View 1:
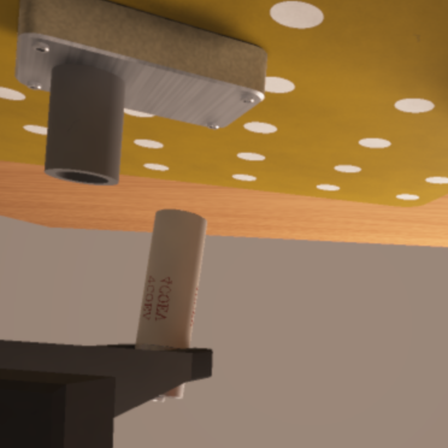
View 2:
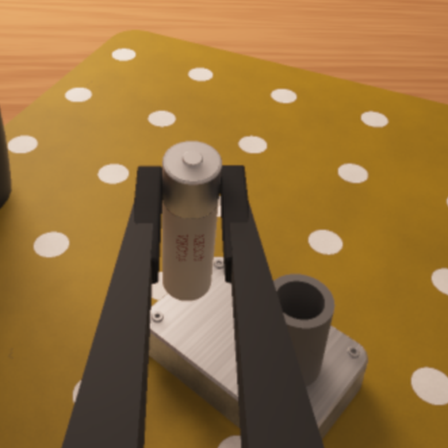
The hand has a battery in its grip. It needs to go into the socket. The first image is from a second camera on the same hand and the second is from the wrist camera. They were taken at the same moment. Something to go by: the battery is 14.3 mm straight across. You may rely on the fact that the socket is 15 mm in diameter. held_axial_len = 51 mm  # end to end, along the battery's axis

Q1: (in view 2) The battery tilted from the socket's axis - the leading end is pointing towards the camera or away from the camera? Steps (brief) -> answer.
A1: Leading end at (186, 280)
50 mm back along its center line: (192, 161)
If it were straight, that would be at (192, 140)
The difference has a component of 18.4 px towards the camera
At about 2.52 px/mm, that's 18.4 / 2.52 = 7.3 mm
Its rear end leans asin(7.3 / 50) = 8° that way, so its leading end points away from the camera
Answer: away

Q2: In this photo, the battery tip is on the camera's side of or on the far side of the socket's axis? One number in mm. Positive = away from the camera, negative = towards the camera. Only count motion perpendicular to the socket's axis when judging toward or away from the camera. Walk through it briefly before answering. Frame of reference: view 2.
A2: View 2: leading end at (186, 280), socket at (300, 299)
View 1: leading end at (181, 216), socket at (82, 177)
Let g be the gap along the axis, d the offset away from view 2's camera, and s the offset to the right in view 2
s ≈ -33.8 mm
In view 2 it looks -1.7 mm out along the axis: 0.67 g + 0.74 d + 0.09 s = -1.7
In view 1 it looks 6.6 mm out along the axis: 0.98 g + 0.16 d + 0.08 s = 6.6
Solving: g = 10.8 mm, d = -8.0 mm
Answer: -8.0
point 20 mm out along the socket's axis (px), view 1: (77, 244)
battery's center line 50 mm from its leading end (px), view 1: (155, 395)
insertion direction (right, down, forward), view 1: [0.08, -1.00, -0.02]
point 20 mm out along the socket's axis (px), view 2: (308, 252)
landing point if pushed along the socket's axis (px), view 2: (185, 305)
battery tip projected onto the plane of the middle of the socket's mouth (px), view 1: (184, 178)

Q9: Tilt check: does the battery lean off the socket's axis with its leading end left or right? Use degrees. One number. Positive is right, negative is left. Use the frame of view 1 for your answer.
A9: 4
